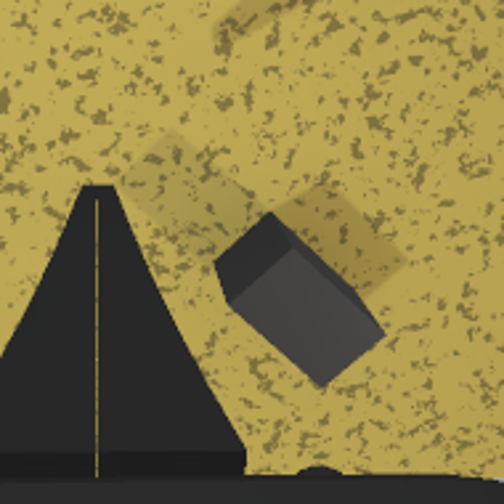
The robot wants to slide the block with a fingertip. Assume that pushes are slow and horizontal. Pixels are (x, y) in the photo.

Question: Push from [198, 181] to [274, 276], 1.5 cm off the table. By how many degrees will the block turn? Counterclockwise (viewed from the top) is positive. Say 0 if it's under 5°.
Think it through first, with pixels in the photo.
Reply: In the photo, it goes mostly down.
The center of mass is at [295, 296]. Projected to the push's height, it's at [301, 309].
The push's line passes through the center of mass.
Pushing down, through the center of mass, slides it with almost no turn.
Answer: 0
